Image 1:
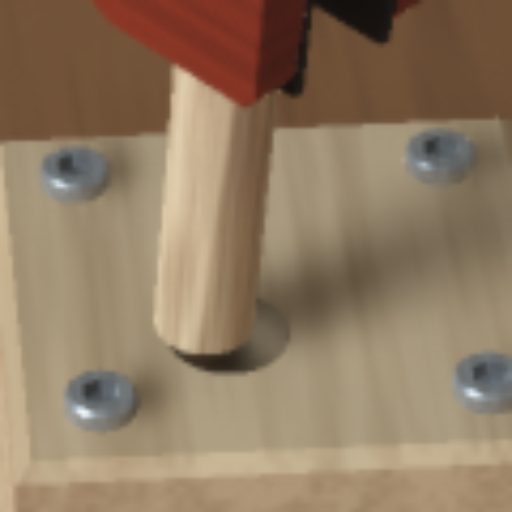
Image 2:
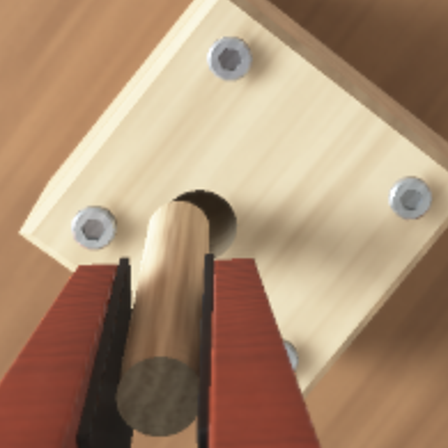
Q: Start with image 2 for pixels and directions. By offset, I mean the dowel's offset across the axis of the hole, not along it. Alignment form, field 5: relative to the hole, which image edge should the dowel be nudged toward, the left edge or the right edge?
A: Right edge
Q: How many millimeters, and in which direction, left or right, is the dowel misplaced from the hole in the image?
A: 2 mm, left
